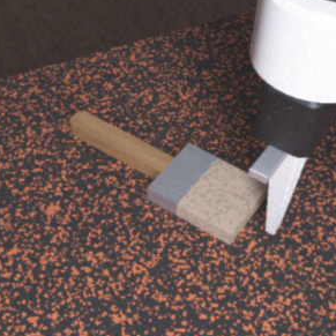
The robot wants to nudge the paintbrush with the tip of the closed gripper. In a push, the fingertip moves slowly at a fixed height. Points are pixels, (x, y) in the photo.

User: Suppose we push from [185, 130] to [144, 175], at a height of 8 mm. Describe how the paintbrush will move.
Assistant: It slides, and turns counterclockwise by about 25° (seen from above).
